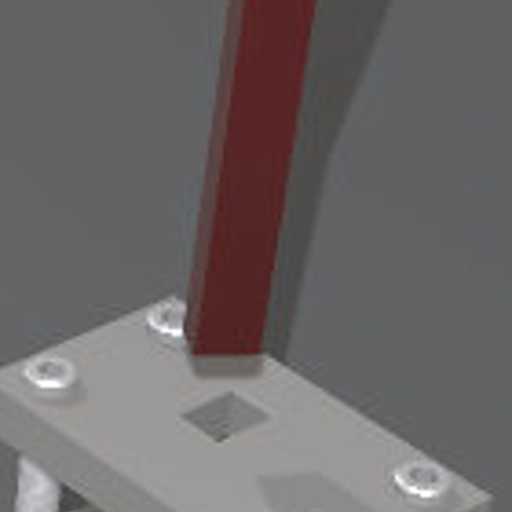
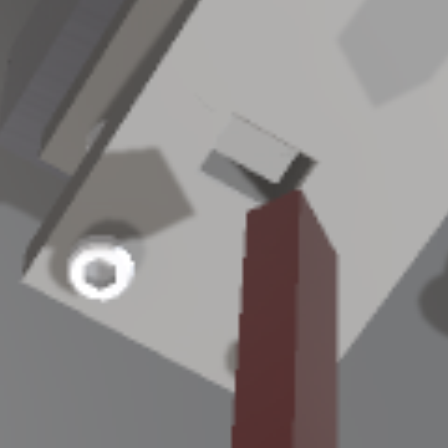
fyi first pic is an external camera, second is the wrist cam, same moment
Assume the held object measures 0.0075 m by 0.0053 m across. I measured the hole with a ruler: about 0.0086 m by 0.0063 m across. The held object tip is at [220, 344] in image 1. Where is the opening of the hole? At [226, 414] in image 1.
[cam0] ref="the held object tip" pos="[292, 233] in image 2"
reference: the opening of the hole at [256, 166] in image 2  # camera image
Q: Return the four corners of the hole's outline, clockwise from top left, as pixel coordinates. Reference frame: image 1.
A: [179, 413], [233, 389], [272, 414], [218, 439]

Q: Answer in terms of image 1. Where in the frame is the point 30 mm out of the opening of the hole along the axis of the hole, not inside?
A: [260, 182]

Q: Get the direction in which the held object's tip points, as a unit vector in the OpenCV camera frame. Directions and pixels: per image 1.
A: [-0.05, 0.81, 0.58]

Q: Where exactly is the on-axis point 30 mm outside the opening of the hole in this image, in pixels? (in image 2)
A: [260, 329]

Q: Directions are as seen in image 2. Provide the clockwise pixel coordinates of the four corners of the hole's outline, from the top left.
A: [234, 116], [314, 162], [277, 214], [198, 170]

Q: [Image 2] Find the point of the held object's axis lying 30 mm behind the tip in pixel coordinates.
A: [287, 412]

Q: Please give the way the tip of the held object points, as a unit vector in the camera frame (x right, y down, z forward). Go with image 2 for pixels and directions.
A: [0.00, -0.58, 0.82]

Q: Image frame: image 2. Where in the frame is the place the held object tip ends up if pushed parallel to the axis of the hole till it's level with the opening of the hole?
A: [289, 178]

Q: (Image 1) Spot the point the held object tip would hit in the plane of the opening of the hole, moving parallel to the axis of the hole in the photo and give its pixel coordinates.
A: [209, 426]

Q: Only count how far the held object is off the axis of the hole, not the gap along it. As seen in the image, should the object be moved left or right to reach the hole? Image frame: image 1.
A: Right

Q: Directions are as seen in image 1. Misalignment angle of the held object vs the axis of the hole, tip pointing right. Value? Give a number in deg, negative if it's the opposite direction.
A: 0

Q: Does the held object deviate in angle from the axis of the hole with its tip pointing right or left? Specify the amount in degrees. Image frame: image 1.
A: 0 deg

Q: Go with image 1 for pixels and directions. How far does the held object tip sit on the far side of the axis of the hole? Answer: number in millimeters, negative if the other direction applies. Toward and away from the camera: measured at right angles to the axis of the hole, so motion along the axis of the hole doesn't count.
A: -2.9

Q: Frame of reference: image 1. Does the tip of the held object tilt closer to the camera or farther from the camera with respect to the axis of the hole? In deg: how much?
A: Closer, 2 deg

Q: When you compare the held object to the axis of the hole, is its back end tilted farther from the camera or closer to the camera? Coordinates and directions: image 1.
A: Farther

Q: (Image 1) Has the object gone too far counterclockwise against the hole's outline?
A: No

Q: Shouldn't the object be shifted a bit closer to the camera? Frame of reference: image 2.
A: Yes
